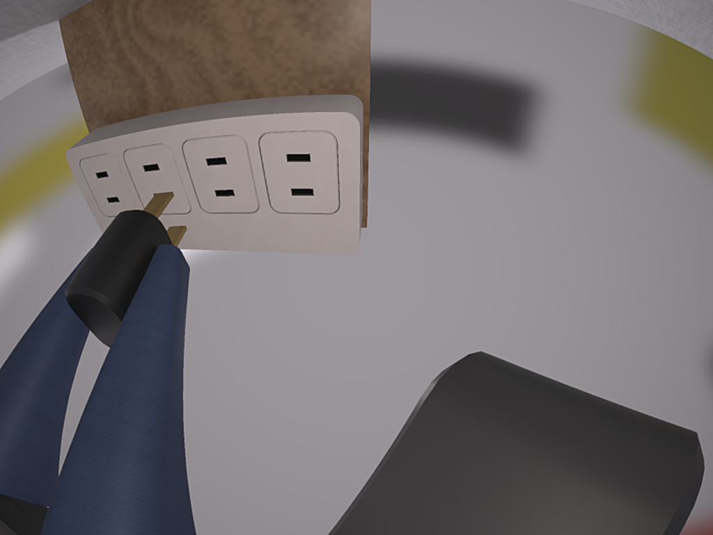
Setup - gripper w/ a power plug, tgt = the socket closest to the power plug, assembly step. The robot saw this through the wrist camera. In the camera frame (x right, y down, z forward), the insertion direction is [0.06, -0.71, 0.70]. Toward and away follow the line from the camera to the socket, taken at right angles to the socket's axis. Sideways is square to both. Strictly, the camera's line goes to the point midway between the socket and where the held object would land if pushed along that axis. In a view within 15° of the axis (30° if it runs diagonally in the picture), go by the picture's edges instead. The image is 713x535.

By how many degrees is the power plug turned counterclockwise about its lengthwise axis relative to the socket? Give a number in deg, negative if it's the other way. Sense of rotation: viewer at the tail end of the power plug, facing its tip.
-0.2

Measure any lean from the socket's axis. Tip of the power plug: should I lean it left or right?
Right.

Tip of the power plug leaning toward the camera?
No

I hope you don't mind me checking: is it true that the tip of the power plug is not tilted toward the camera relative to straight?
Yes

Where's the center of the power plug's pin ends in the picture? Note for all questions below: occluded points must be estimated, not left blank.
(172, 211)

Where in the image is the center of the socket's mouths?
(220, 177)

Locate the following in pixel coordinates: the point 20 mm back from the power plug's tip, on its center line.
(143, 256)

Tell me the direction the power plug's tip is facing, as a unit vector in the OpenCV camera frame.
[0.00, -0.71, 0.70]

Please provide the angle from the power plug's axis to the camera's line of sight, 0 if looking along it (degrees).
45.8°

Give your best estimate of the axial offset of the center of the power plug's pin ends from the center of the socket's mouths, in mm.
20 mm

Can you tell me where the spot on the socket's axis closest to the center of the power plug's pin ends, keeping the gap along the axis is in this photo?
(195, 211)

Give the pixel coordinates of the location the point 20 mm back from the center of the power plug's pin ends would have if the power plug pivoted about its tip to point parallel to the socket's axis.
(140, 256)

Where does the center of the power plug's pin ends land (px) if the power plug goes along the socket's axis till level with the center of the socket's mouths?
(198, 177)
